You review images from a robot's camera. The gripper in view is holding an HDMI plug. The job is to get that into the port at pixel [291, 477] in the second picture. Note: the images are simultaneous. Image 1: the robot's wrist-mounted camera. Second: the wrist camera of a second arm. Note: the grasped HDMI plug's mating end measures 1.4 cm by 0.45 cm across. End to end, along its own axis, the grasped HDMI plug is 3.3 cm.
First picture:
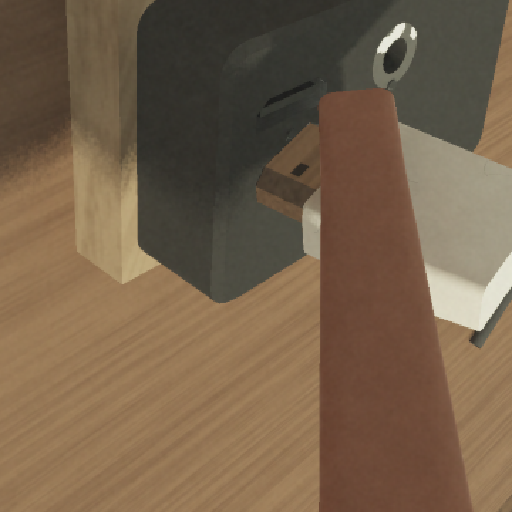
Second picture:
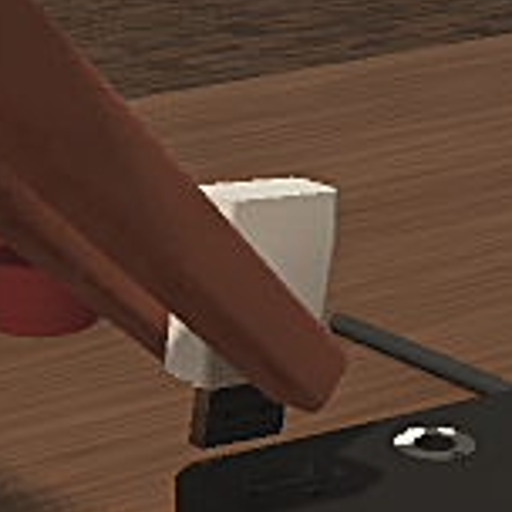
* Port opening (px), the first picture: (293,102)
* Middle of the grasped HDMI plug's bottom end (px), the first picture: (287,156)
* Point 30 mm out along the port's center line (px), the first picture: (467,197)
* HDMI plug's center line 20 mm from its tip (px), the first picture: (421,216)
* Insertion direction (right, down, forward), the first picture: [-0.77, -0.42, 0.49]
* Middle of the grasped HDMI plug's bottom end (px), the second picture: (230,436)
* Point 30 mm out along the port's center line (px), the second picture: (296,264)
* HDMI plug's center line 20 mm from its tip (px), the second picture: (251,289)
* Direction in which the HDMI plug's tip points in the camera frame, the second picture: [-0.07, 0.94, 0.33]
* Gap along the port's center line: 8.3 mm
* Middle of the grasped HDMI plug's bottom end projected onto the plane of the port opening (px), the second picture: (229,494)
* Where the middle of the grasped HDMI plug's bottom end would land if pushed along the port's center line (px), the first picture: (242,130)
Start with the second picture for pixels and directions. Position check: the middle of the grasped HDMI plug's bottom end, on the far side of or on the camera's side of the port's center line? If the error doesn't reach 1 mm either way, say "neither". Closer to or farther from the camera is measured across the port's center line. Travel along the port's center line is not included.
Camera's side
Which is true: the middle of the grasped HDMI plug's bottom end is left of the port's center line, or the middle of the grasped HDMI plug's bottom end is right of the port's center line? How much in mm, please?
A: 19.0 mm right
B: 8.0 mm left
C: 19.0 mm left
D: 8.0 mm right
B
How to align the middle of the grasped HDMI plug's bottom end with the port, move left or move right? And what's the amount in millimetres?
Right, 8.0 mm
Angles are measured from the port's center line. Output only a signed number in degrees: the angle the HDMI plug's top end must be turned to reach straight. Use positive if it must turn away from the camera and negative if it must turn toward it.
-4.2
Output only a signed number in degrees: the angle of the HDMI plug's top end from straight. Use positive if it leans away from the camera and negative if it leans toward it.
4.2
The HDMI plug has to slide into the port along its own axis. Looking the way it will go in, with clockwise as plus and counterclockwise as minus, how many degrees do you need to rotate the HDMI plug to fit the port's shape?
+12.3°
